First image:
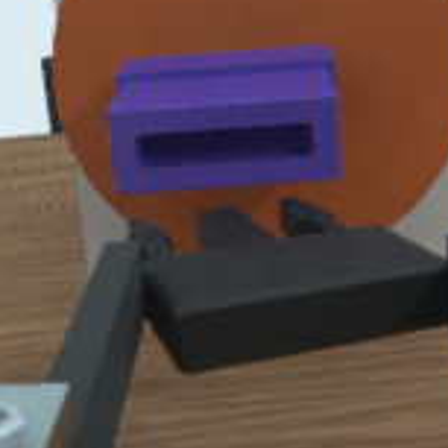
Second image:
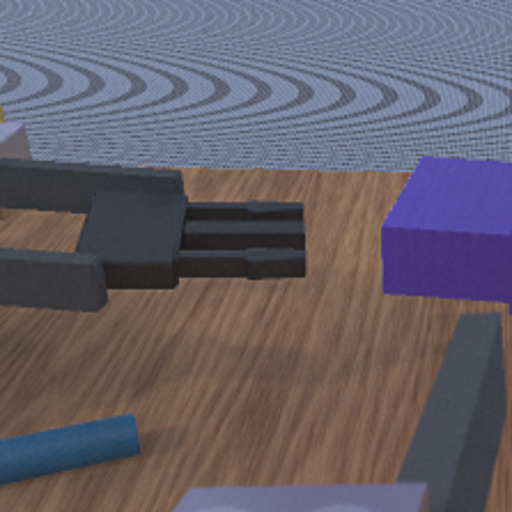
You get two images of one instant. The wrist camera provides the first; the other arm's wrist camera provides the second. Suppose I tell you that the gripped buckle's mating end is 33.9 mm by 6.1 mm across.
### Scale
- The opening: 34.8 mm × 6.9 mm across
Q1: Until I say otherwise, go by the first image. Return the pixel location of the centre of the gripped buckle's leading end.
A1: (214, 224)

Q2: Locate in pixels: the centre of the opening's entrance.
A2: (224, 145)

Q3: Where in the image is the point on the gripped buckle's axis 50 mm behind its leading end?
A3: (322, 316)

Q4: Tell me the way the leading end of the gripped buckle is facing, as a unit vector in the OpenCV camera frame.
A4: [-0.30, -0.17, 0.94]

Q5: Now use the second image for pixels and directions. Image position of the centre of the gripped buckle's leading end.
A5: (305, 238)

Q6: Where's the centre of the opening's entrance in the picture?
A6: (403, 220)

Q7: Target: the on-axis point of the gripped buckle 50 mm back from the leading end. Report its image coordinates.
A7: (86, 238)

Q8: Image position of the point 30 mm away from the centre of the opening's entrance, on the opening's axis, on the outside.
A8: (282, 212)

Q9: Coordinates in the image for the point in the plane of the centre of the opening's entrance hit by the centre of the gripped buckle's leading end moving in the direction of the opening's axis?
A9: (405, 245)

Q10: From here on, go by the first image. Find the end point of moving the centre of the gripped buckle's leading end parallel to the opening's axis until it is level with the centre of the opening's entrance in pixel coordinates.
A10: (219, 183)

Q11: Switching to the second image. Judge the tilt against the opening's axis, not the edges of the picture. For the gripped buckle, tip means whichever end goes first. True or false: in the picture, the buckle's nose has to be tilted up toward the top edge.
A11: False

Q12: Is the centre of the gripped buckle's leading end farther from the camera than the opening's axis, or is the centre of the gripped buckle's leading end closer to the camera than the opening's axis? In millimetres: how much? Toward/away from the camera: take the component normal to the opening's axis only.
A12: farther, 4.7 mm

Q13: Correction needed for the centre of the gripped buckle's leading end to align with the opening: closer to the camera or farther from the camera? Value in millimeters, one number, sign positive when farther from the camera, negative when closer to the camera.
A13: -4.7

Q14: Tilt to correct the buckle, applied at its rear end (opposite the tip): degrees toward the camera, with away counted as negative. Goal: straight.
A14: -18°

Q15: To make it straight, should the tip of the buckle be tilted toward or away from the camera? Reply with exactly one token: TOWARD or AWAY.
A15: TOWARD

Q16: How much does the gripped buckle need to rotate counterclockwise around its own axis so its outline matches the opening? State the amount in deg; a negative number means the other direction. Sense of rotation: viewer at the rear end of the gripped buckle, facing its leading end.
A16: 1

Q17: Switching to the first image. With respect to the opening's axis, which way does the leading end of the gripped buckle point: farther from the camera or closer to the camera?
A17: farther

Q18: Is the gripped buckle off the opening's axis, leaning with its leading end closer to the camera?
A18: no
